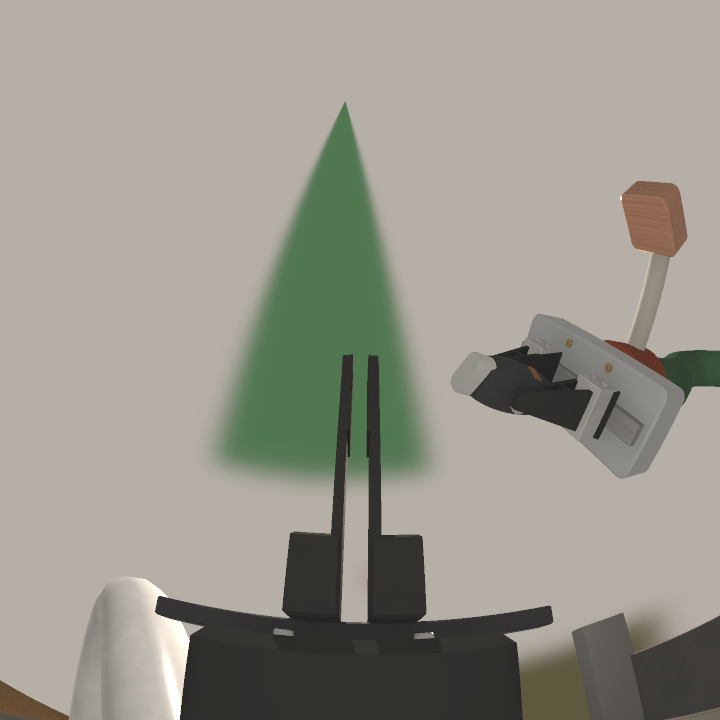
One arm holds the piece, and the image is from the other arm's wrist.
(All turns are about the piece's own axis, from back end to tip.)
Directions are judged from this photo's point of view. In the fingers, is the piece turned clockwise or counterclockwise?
Clockwise
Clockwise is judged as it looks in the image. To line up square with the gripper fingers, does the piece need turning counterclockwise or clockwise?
Counterclockwise
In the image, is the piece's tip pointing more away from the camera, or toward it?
Toward
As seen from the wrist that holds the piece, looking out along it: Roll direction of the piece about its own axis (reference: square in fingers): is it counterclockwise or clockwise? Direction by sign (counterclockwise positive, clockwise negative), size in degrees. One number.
17
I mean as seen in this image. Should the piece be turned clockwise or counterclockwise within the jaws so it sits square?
Counterclockwise
